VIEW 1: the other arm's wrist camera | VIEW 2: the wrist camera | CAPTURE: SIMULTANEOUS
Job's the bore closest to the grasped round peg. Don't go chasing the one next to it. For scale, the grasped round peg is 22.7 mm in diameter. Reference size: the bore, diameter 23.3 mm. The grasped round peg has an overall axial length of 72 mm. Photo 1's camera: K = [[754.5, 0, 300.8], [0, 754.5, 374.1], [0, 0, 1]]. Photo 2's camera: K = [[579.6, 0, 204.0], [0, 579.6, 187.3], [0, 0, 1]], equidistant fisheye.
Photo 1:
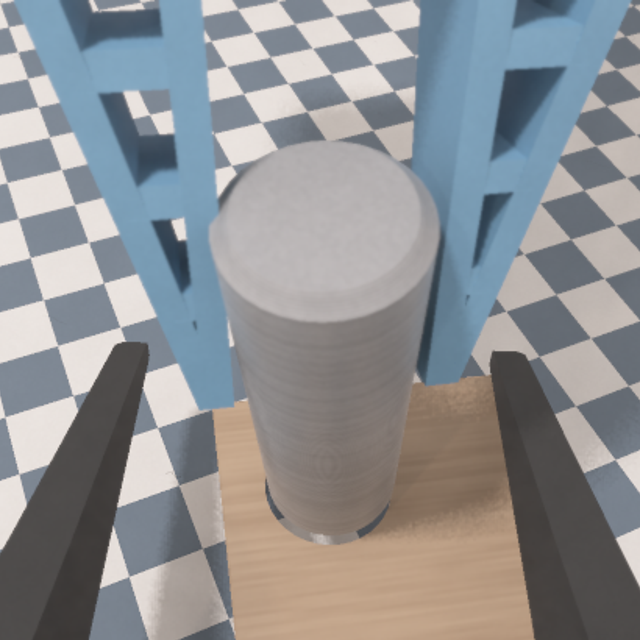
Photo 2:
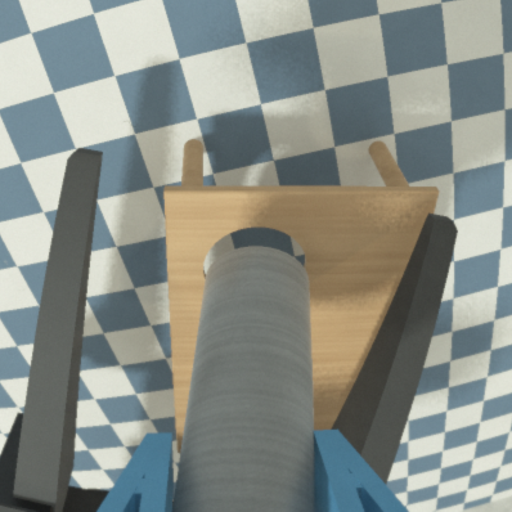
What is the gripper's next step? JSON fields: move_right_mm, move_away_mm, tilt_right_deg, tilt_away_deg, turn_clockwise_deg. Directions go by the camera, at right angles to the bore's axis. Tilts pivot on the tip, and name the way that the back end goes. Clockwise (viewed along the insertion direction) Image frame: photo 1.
{"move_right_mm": -0.3, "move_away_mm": 0.0, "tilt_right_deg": 4, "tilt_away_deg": 7, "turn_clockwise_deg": 0}
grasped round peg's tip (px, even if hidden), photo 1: [331, 477]
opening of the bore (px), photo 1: [328, 484]
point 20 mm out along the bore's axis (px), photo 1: [336, 429]
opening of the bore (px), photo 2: [255, 269]
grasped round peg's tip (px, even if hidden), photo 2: [257, 278]
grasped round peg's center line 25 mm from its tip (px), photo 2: [252, 370]
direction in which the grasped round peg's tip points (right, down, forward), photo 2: [0.10, -0.59, 0.80]
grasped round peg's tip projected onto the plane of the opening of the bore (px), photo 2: [256, 269]
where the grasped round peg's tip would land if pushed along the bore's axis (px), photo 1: [329, 484]
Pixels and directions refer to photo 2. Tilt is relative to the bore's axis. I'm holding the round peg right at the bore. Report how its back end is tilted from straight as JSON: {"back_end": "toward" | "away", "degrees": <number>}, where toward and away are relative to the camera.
{"back_end": "away", "degrees": 4}
